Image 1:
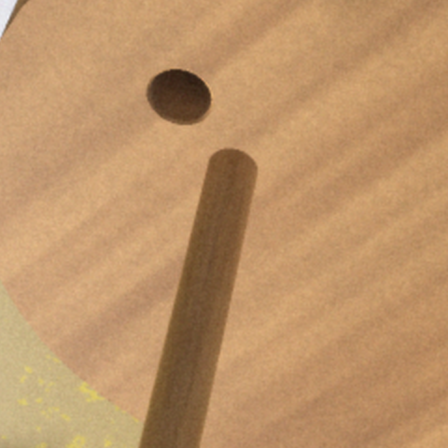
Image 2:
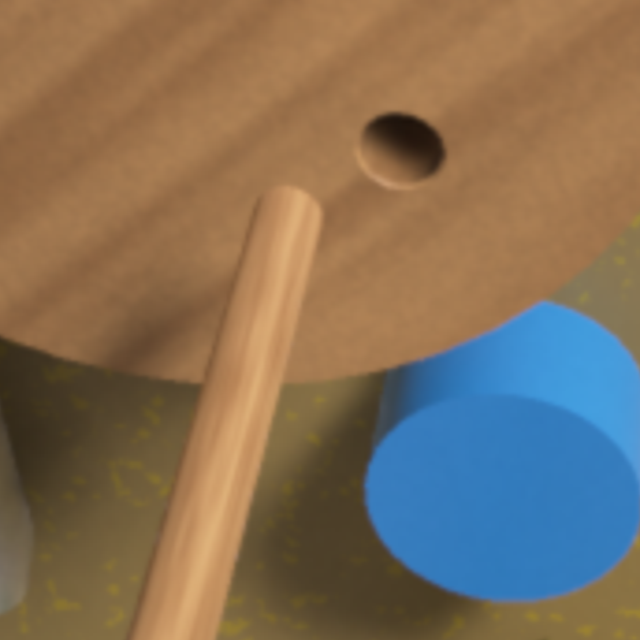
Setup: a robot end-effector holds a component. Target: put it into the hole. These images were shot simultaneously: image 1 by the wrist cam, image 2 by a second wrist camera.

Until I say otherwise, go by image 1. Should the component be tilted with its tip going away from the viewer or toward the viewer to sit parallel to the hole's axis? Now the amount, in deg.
Away, 1°
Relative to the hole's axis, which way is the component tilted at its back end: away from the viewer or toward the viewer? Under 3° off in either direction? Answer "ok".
ok
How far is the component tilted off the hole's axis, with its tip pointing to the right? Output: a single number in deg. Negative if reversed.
-1
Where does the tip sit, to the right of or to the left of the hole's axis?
Right
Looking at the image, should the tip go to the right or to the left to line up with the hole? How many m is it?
Left, 0.0057 m
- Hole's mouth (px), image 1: [180, 97]
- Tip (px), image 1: [232, 168]
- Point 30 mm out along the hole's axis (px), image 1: [111, 326]
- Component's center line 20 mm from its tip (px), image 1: [195, 333]
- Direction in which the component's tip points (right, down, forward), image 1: [0.03, -0.74, 0.68]
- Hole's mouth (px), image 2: [400, 151]
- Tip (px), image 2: [288, 215]
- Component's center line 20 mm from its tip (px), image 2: [231, 419]
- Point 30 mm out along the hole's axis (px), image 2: [337, 458]
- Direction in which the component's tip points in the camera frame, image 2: [0.03, -0.67, 0.74]
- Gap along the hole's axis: 0.0088 m
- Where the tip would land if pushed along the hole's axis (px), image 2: [308, 135]
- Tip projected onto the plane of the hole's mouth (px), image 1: [247, 108]
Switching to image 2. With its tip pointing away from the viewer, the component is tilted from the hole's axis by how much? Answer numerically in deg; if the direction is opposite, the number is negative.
1
